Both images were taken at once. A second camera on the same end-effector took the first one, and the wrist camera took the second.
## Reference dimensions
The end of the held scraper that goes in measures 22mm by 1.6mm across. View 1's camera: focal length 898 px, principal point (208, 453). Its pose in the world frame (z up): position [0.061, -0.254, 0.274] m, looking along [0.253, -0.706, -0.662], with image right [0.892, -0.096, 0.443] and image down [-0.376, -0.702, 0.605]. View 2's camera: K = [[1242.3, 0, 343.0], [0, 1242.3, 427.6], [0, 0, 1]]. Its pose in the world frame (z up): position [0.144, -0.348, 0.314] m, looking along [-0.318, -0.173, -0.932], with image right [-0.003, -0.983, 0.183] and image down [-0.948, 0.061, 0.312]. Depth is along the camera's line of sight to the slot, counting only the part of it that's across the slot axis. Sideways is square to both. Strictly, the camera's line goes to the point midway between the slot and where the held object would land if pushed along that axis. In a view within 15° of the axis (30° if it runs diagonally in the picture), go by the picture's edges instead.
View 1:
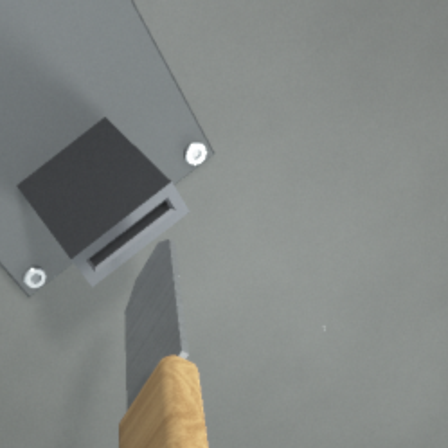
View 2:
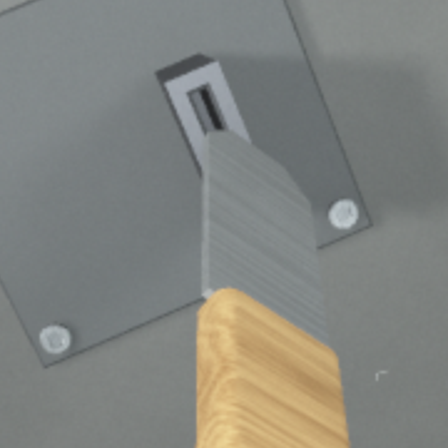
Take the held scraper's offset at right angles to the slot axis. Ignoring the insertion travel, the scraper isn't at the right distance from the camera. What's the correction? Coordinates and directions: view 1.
Bring it closer to the camera.
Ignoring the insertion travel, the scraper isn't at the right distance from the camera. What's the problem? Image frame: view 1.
It's too far from the camera.
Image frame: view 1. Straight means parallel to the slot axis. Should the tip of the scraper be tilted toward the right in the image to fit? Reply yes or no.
no
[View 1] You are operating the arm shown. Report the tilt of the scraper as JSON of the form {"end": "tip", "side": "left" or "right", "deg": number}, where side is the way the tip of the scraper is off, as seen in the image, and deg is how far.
{"end": "tip", "side": "right", "deg": 16}
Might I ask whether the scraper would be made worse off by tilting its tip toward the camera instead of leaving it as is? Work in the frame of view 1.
No
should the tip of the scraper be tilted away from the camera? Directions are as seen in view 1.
no
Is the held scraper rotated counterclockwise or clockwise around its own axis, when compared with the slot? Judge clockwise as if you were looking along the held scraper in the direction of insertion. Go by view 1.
counterclockwise
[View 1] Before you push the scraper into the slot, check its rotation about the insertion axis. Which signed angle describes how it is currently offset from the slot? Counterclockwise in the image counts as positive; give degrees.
+31°
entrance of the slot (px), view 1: (131, 235)
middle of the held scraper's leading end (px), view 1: (148, 262)
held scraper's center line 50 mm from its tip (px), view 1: (156, 379)
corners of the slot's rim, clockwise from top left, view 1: (90, 260), (166, 201), (172, 210), (96, 268)
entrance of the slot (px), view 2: (225, 154)
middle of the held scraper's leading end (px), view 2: (256, 150)
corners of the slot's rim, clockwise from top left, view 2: (191, 94), (206, 88), (258, 211), (244, 217)
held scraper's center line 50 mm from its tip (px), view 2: (267, 311)
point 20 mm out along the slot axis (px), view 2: (237, 167)
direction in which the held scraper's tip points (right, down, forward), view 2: [-0.08, -0.63, 0.77]
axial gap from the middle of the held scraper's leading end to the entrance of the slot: 5.9 mm
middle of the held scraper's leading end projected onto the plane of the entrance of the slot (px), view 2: (252, 146)
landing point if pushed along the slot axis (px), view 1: (138, 251)
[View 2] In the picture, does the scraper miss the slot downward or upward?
It misses upward in the picture.
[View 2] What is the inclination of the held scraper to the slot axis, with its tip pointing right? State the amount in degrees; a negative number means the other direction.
5
